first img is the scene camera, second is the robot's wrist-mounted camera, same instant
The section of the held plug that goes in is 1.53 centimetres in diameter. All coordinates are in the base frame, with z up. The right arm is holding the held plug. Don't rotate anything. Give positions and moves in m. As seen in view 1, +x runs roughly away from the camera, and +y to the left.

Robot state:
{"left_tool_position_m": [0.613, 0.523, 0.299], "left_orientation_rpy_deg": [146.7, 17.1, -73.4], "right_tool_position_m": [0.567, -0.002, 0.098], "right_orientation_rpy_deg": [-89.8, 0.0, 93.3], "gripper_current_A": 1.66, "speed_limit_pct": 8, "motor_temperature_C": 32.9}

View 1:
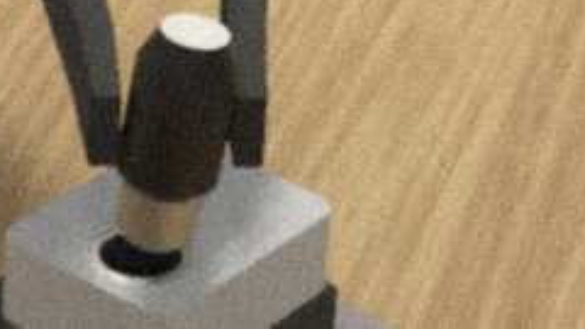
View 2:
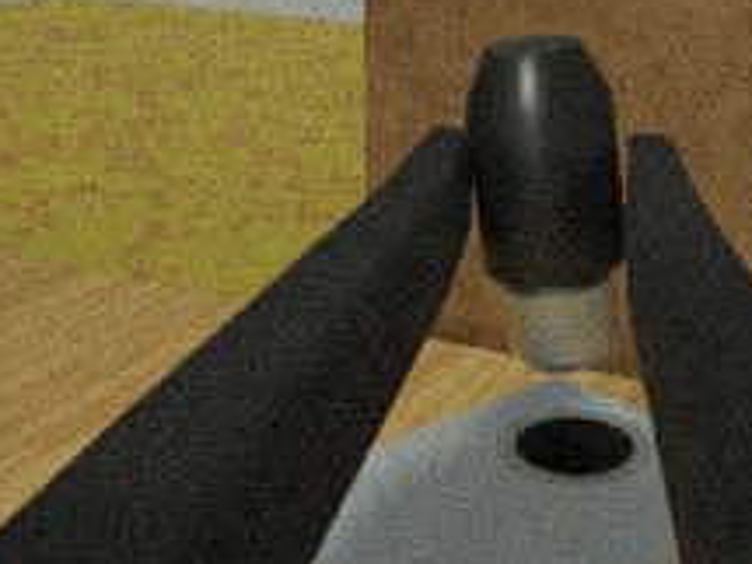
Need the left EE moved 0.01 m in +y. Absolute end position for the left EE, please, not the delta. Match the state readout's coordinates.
[0.613, 0.533, 0.299]

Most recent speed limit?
8%
